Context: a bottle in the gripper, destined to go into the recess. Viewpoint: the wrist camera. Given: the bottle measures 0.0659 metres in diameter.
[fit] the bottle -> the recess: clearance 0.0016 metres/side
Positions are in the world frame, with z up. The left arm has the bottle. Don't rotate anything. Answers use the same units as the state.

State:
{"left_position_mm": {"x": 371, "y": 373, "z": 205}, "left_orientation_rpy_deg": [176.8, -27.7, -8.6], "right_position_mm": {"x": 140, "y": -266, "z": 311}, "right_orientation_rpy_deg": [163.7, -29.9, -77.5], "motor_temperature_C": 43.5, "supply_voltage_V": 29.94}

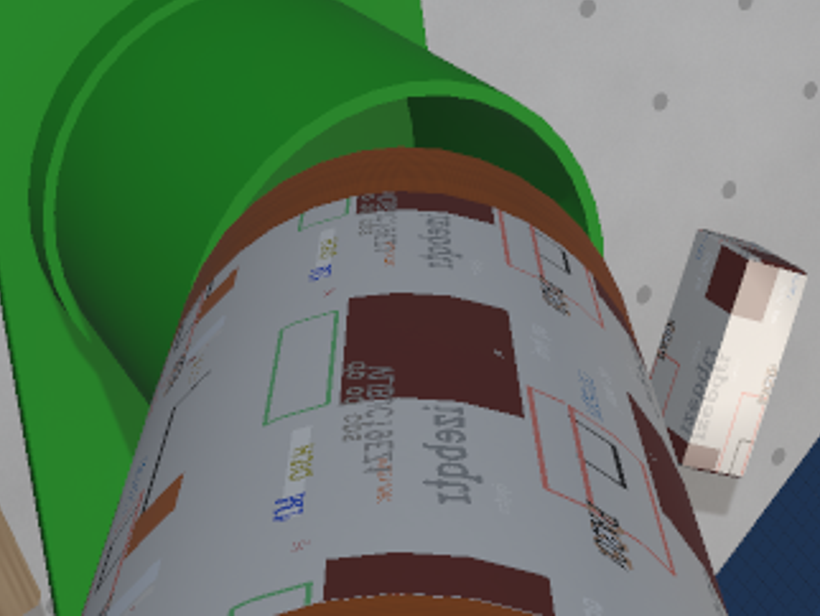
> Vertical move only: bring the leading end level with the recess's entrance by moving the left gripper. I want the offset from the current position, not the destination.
{"x": 0, "y": 0, "z": -16}
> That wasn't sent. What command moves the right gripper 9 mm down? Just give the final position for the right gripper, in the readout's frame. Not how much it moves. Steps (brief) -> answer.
Now at {"x": 140, "y": -266, "z": 311}
Move by {"x": 0, "y": 0, "z": -9}
x: 140 + 0 = 140
y: -266 + 0 = -266
z: 311 - 9 = 302
Answer: {"x": 140, "y": -266, "z": 302}
